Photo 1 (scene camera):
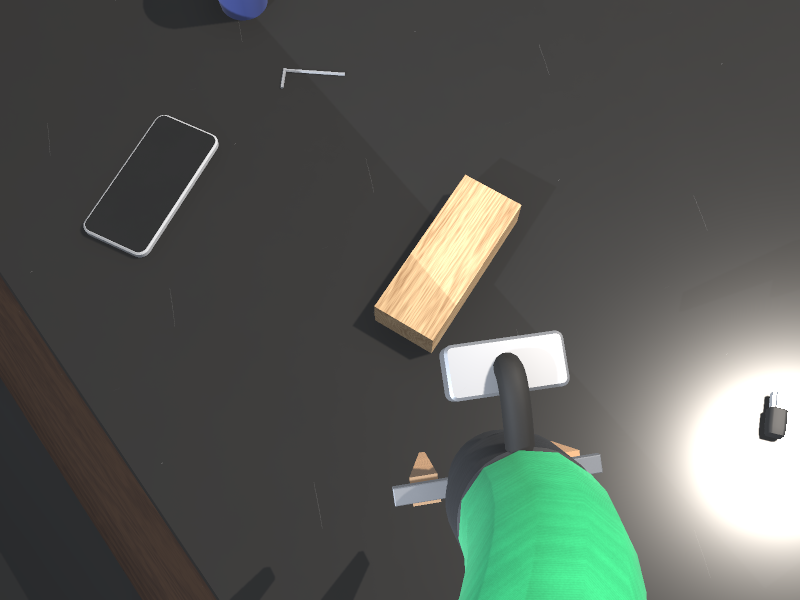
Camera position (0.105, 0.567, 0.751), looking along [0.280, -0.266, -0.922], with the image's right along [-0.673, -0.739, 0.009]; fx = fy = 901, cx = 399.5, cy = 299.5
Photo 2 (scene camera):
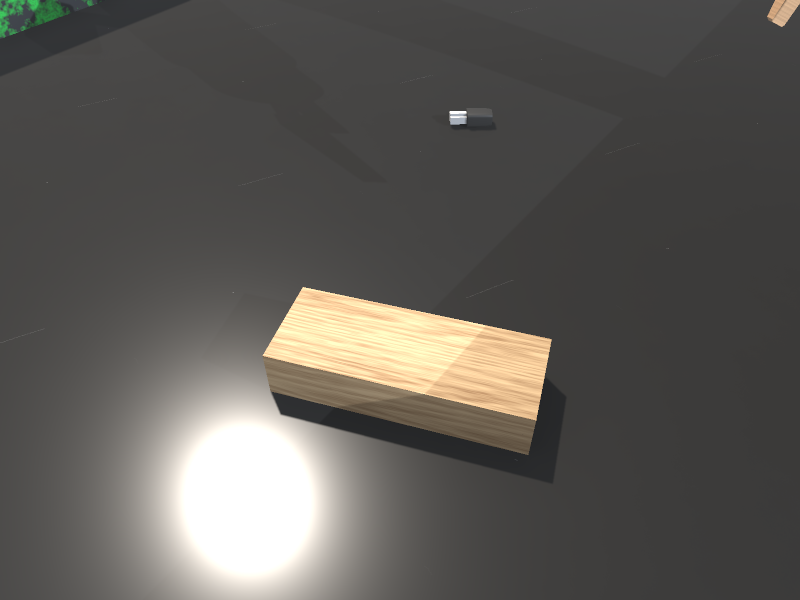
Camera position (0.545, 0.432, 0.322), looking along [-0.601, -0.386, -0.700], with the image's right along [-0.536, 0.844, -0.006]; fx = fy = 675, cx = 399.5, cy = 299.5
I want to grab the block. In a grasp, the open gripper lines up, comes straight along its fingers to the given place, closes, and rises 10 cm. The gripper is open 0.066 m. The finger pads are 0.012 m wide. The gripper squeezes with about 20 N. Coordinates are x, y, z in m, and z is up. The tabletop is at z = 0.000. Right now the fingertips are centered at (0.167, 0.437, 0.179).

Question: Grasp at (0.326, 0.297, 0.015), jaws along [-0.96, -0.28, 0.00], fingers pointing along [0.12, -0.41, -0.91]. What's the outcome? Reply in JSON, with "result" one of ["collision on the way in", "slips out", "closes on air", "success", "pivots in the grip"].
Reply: {"result": "success"}
